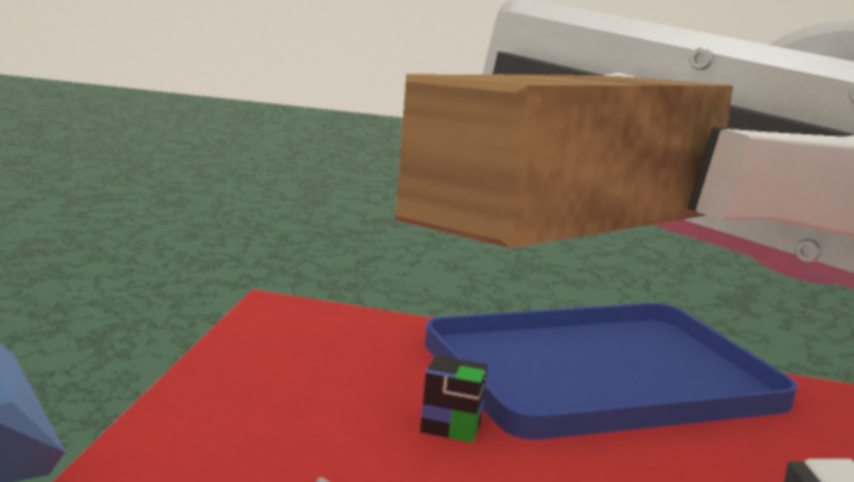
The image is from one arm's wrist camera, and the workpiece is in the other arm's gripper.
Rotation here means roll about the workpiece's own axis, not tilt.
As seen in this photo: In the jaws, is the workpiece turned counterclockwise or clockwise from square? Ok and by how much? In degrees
counterclockwise, 8 degrees
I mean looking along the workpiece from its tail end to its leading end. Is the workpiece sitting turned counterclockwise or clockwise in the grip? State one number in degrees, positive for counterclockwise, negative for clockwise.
-8
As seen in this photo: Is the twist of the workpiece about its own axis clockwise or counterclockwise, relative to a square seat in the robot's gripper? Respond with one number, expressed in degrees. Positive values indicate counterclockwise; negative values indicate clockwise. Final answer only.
8
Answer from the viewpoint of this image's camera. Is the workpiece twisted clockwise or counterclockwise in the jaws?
counterclockwise
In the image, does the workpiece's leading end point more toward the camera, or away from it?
toward
